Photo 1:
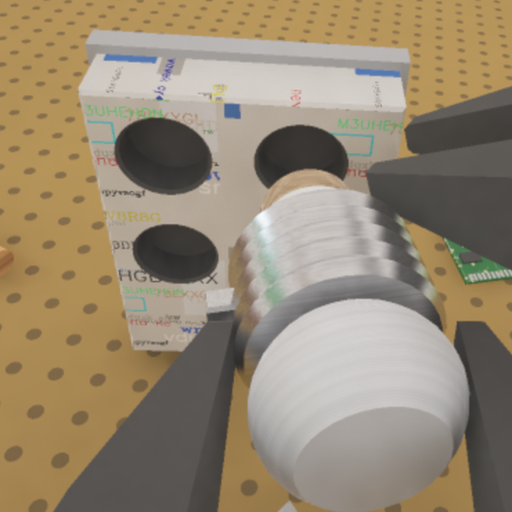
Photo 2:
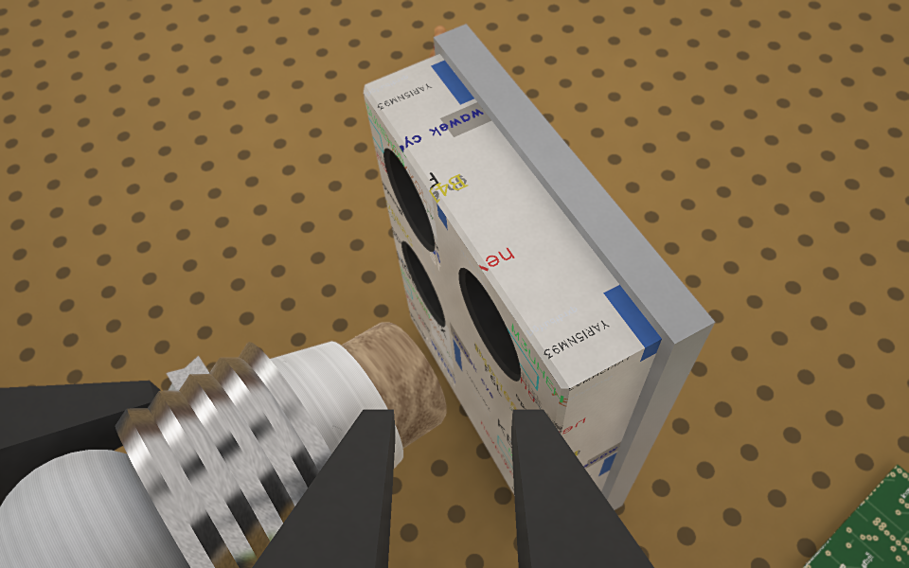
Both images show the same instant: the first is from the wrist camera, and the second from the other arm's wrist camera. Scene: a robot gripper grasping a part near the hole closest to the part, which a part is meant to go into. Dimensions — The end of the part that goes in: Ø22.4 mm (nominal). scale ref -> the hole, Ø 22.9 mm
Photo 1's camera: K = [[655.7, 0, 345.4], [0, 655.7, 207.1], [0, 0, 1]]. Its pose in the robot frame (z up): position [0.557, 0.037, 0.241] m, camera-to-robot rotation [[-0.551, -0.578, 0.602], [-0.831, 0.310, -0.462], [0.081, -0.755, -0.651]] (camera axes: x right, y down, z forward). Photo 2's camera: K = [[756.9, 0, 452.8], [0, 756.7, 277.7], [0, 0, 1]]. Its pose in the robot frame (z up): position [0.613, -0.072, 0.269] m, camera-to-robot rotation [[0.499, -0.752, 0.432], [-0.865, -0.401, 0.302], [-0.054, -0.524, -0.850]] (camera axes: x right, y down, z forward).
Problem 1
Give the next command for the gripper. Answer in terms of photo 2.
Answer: Tilt the part's tail end 5° up in the image and 11° away from the camera, pivoting on its tip. Shift the part 1.4 mm up in the image and 0.9 mm away from the camera. Then slide it straight in.
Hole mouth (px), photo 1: (301, 164)
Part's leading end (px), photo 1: (306, 207)
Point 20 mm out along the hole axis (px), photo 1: (299, 214)
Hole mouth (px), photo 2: (488, 324)
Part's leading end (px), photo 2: (413, 371)
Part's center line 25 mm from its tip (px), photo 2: (298, 442)
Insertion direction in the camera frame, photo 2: [0.88, -0.43, 0.21]
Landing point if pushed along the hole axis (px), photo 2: (492, 330)
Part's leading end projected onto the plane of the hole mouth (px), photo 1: (307, 164)

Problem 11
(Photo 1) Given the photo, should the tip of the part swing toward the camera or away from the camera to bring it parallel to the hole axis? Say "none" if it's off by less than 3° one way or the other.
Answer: Toward

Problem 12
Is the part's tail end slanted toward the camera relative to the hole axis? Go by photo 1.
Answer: Yes
